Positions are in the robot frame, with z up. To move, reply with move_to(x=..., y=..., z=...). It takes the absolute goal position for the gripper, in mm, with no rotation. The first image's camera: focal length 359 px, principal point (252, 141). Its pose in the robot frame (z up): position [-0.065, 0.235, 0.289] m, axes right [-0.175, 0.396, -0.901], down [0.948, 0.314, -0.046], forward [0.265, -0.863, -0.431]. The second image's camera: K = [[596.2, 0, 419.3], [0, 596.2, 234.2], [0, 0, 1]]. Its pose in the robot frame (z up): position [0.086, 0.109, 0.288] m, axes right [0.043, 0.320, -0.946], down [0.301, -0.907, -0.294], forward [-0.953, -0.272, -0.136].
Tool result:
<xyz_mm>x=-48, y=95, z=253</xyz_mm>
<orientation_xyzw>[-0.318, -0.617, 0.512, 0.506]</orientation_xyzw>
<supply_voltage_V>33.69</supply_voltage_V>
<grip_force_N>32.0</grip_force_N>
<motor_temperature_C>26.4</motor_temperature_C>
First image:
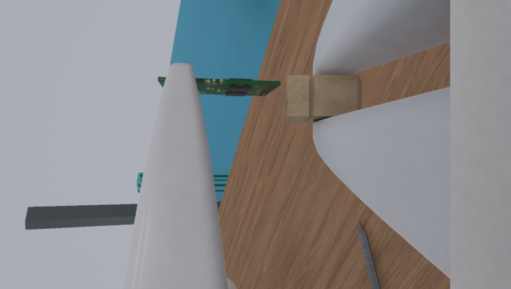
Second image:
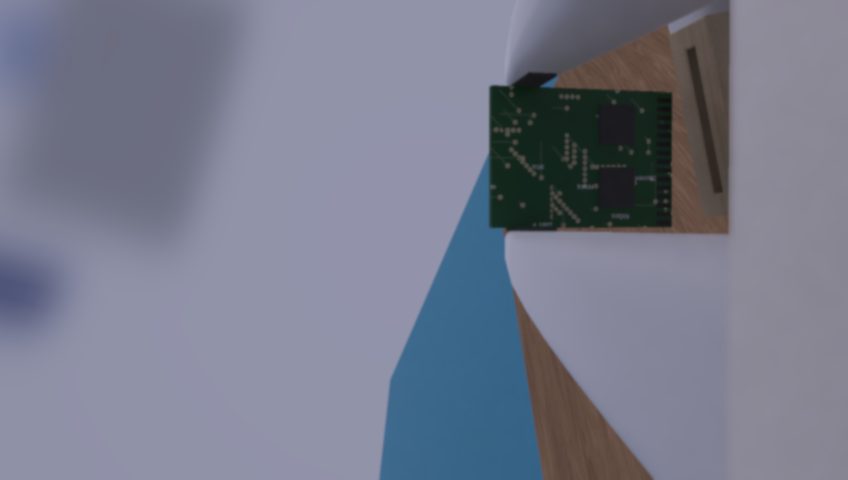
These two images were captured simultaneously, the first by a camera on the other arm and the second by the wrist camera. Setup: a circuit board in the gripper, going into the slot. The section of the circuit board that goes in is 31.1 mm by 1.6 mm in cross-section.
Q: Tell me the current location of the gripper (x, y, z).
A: x=-48, y=95, z=253
